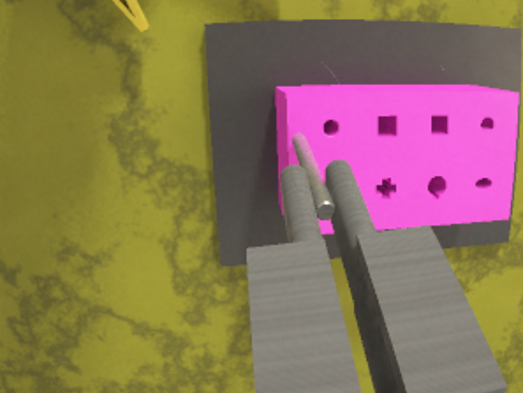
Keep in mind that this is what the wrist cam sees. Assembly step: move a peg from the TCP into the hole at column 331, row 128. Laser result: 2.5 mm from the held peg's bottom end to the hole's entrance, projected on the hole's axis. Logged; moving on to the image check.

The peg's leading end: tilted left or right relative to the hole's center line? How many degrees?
2° right

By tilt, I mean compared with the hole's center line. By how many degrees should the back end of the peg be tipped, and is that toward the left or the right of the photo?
2°, toward the right.

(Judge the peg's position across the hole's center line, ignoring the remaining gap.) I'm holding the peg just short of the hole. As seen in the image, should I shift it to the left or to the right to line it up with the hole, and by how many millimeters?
To the right, 13.8 mm

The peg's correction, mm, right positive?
13.8 mm

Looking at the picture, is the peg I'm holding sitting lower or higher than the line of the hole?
lower

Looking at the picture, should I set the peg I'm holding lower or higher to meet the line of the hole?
higher

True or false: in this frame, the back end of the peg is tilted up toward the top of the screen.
False

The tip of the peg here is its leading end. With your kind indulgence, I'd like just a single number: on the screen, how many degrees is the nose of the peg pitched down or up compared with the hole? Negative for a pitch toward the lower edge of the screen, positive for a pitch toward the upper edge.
+8°

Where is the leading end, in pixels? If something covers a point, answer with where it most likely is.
[298, 139]

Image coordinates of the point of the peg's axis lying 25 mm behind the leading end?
[306, 160]

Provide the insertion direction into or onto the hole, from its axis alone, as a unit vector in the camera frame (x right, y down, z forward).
[-0.07, -0.30, 0.95]

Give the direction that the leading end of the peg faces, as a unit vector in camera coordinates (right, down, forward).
[-0.05, -0.42, 0.90]

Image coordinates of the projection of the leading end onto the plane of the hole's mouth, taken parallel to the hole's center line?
[297, 138]

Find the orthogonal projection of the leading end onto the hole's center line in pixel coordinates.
[332, 128]
